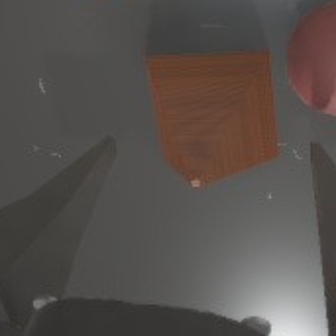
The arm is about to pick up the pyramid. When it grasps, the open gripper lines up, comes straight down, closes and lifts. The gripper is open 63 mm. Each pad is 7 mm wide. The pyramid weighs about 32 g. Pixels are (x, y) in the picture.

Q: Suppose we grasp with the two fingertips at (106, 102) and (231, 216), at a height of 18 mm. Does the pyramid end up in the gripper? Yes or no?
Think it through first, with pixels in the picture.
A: Way in: clear.
The fingers overlap it by 6 mm from their tips.
They meet a corner or a slope.
That's too steep for friction to hold.
Answer: No
